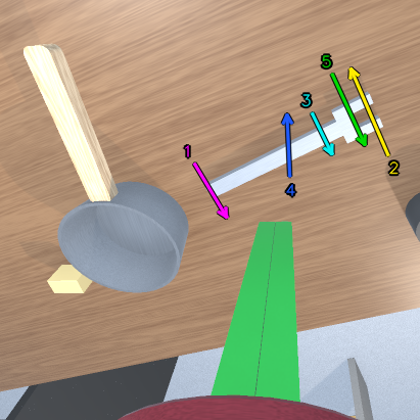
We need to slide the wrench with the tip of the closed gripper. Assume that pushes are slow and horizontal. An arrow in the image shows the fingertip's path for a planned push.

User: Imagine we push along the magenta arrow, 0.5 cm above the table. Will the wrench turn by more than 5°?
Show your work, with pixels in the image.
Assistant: The push goes from (194, 163) to (226, 216).
In the image, it goes mostly down.
The center of mass is at (293, 149).
The push's line passes left of the center of mass.
Pushing down, left of the center of mass, turns it counterclockwise.
Answer: Yes.
